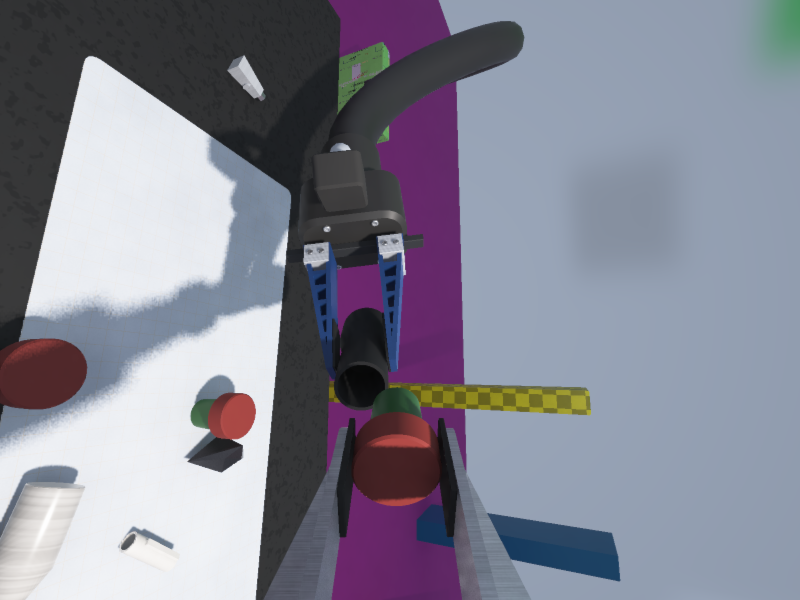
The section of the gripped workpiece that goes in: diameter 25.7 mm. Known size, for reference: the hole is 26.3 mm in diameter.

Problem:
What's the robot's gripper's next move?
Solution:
Tilt the gripped workpiece's tail end 4° toward the camera, pivoting on its tip. Move the gripped workpiece 18.4 mm left. Then slide it straight in.

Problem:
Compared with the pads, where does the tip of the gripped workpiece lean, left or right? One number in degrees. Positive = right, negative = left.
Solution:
0
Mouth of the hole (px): x=361, y=386
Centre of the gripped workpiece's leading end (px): x=396, y=407
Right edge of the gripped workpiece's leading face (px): x=419, y=407
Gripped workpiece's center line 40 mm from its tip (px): x=396, y=468
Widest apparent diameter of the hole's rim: 48 px
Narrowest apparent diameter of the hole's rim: 42 px
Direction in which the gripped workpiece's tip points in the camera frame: [-0.01, -0.34, 0.94]
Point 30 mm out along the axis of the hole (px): x=358, y=417
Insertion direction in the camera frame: [-0.05, -0.27, 0.96]
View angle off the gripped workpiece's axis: 36°
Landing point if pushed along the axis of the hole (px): x=394, y=385
